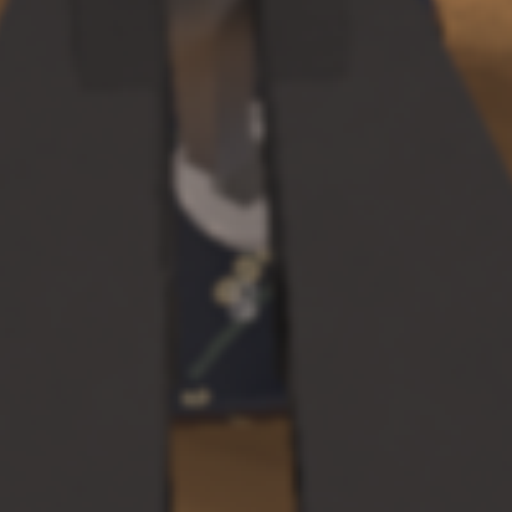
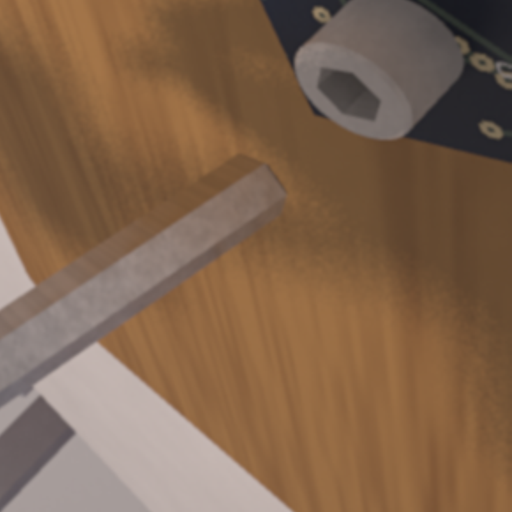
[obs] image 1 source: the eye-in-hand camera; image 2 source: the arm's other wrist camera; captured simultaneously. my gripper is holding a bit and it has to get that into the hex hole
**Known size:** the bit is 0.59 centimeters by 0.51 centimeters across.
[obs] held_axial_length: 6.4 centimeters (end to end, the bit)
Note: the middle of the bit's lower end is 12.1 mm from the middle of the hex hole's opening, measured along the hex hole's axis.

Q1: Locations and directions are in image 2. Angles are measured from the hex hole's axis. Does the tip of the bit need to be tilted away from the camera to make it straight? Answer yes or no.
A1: no
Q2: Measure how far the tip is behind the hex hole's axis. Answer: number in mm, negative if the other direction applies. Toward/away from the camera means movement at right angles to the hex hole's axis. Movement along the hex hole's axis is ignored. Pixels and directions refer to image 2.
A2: 0
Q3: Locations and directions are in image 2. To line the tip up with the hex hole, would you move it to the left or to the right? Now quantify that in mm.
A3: 0 mm
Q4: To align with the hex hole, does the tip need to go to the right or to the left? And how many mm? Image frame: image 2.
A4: 0 mm
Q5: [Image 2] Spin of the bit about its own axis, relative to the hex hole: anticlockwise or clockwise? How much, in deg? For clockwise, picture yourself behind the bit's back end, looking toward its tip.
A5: 0°
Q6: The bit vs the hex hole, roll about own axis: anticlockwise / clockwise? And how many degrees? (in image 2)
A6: 0°
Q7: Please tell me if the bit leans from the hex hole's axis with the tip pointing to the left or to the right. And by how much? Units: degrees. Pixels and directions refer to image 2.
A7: right, 9°
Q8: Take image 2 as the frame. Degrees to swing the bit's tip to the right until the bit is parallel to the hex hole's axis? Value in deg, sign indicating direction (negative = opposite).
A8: -9
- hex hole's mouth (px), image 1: x=243, y=168
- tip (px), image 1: x=217, y=142
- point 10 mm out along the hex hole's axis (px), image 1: x=223, y=148
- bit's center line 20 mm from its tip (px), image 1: x=213, y=67
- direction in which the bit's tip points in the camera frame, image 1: [-0.02, 0.30, 0.95]
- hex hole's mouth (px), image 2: x=347, y=94
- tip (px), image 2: x=263, y=181
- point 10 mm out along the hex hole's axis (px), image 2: x=278, y=164
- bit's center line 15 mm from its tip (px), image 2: x=126, y=272
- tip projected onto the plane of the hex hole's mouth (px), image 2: x=347, y=95
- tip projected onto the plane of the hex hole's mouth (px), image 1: x=241, y=168
